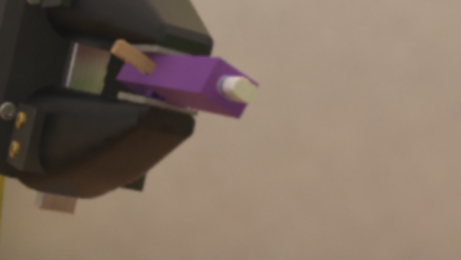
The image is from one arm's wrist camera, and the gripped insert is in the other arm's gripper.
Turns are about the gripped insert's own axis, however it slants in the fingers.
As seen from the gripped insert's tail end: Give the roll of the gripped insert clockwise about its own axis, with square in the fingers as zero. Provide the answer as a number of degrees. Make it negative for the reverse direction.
-18
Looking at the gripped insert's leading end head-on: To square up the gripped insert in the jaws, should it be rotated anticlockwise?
yes
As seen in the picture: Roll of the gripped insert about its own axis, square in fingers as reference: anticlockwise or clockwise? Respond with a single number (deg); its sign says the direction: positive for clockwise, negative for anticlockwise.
18
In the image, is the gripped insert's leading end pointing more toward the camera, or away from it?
toward
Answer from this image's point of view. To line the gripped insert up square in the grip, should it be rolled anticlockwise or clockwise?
anticlockwise
